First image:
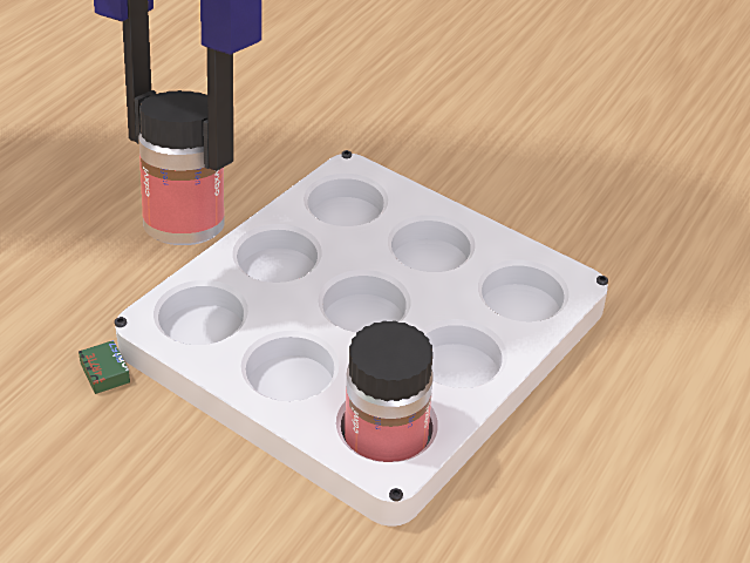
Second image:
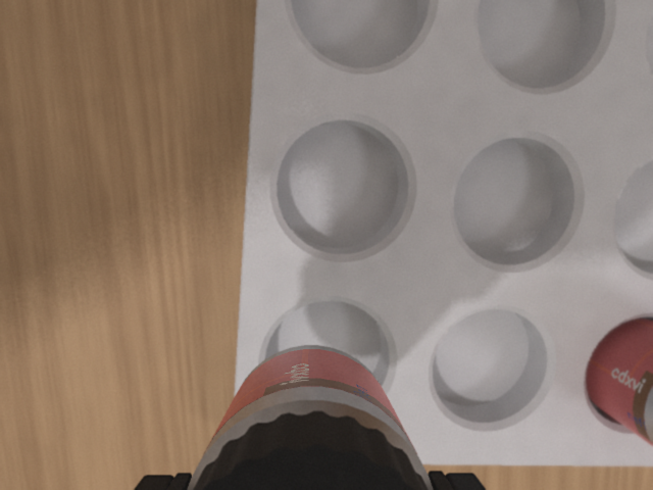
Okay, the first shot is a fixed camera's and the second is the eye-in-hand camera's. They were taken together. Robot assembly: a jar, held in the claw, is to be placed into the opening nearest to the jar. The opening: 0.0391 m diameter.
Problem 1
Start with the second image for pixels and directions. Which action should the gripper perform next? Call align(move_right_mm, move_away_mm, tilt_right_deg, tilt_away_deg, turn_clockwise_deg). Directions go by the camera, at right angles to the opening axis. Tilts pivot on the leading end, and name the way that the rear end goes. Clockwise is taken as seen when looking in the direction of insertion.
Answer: align(8.2, 6.1, 3, 11, 0)
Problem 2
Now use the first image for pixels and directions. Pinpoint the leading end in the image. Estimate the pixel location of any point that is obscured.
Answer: (184, 227)
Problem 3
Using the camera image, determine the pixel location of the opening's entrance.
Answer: (200, 311)
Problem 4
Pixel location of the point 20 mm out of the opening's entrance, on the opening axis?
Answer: (198, 279)
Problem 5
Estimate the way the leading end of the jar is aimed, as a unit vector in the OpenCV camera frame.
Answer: [-0.05, 0.86, 0.51]
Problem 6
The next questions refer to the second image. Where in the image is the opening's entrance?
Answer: (328, 364)
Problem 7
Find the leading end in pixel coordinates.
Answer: (311, 422)
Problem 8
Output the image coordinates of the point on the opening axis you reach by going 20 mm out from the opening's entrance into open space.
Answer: (338, 392)
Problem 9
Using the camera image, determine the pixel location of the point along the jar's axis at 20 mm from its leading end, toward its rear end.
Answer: (310, 458)
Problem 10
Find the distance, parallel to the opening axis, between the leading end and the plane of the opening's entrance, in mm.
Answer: 43 mm
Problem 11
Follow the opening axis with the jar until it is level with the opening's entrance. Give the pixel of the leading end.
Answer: (298, 352)
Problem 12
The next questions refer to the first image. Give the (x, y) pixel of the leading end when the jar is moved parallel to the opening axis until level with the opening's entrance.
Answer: (190, 298)
